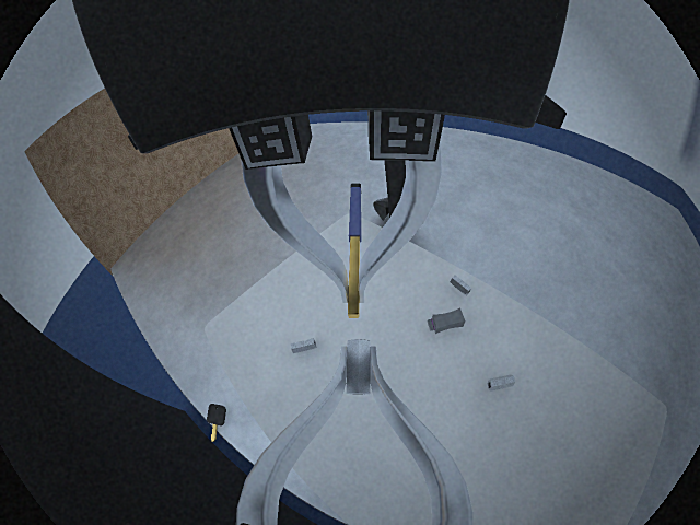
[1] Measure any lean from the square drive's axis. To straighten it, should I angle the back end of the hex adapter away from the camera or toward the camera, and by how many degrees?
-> Toward the camera, 5 degrees
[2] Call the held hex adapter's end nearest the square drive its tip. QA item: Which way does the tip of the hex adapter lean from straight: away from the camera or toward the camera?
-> The tip leans 5° toward the camera.
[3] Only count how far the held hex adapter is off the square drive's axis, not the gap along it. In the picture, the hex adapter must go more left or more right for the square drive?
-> More left
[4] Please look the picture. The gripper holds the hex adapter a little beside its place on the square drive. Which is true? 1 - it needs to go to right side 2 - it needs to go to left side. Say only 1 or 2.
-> 2
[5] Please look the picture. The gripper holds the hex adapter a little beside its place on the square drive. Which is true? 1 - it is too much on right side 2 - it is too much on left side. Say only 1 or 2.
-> 1
